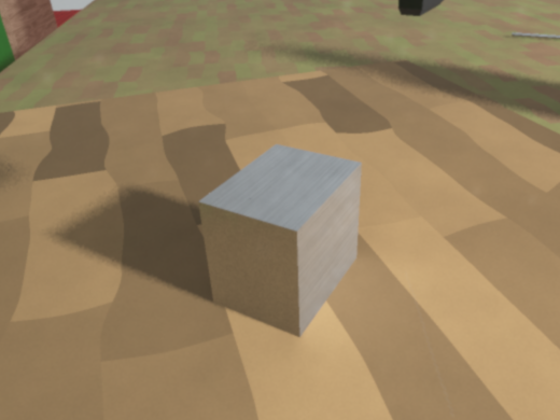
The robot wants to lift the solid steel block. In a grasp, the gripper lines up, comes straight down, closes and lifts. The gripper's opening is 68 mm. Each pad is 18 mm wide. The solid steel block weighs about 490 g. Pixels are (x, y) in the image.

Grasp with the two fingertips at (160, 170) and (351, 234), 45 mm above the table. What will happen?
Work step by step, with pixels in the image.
Way in: clear.
Between the pads: nothing. They close 4 mm short of it.
Answer: The fingers miss it, and close on air.
